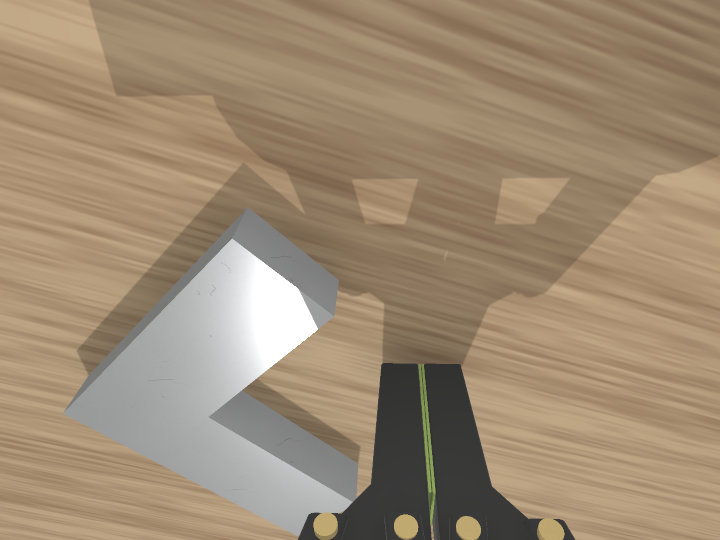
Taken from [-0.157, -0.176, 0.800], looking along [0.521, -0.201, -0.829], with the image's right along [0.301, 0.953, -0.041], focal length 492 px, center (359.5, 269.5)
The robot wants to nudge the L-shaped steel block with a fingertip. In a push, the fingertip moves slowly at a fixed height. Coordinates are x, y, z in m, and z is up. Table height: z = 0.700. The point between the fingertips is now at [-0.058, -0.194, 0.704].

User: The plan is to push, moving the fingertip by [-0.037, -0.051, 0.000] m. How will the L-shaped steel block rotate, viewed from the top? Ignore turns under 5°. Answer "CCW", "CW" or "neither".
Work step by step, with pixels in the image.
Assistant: The push goes from [420, 379] to [189, 318].
In the image, it goes mostly left.
The center of mass is at [225, 401]. Projected to the push's height, it's at [228, 394].
The push's line passes above the center of mass.
Pushing left, above the center of mass, turns it counterclockwise.
Answer: CCW

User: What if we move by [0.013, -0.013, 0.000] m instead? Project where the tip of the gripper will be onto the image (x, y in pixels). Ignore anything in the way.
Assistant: [386, 418]

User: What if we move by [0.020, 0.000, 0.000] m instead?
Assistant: [436, 426]
